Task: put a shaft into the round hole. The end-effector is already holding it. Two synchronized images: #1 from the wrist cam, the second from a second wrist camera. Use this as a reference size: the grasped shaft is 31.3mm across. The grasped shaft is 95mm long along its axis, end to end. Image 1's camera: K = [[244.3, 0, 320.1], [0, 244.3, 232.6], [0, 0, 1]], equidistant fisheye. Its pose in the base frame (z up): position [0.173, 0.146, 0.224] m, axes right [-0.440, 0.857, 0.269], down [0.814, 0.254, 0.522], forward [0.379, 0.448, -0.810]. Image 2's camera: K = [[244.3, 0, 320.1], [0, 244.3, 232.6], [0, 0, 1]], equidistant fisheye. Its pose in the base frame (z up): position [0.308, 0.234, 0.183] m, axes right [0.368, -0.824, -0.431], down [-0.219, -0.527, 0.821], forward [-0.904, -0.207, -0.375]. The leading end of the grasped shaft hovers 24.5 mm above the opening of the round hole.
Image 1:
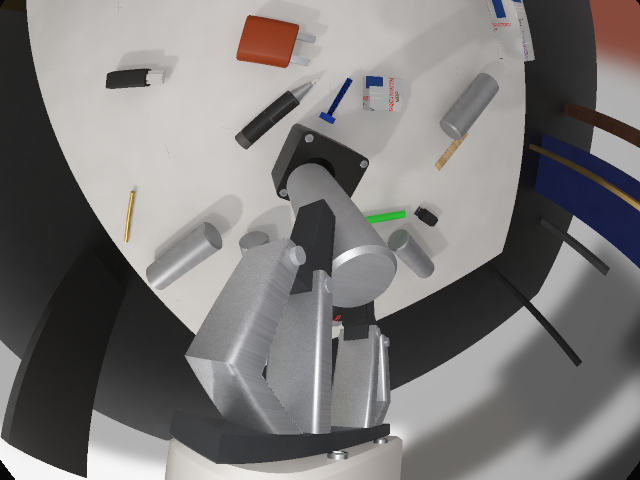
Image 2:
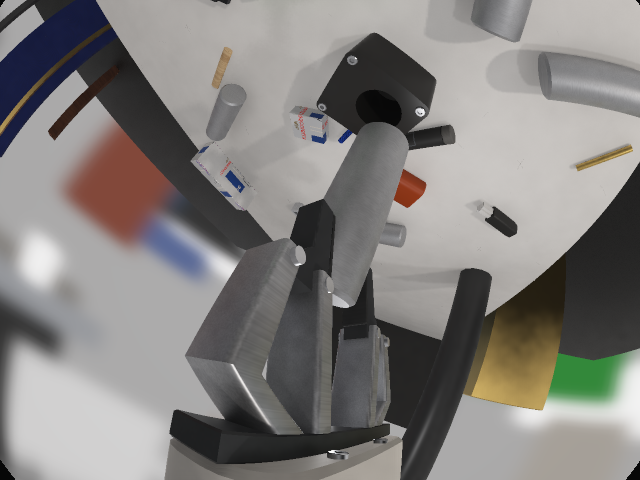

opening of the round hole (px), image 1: (315, 176)
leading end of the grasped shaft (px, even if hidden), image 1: (309, 184)
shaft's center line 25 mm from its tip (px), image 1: (317, 199)
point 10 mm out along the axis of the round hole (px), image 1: (319, 180)
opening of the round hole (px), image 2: (378, 110)
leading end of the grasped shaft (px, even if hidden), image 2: (383, 141)
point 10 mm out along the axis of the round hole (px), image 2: (373, 118)
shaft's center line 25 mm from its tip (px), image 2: (371, 170)
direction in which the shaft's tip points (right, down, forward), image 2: [0.40, -0.82, 0.40]
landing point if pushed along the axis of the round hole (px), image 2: (393, 120)
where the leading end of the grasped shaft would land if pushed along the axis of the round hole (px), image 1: (301, 173)

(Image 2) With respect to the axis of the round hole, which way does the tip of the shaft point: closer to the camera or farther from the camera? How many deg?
1.3° farther

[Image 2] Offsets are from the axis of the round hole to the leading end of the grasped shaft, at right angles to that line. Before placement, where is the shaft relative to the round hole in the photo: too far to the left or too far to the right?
It's too far to the right.

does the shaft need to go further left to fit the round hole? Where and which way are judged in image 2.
yes

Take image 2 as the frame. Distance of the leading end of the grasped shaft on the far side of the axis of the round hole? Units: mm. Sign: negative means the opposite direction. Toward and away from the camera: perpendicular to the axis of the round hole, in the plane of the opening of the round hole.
1.3

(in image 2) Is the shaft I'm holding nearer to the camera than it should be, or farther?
It's farther than it should be.

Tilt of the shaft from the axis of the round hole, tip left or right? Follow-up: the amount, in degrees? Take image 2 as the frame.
1.5° left
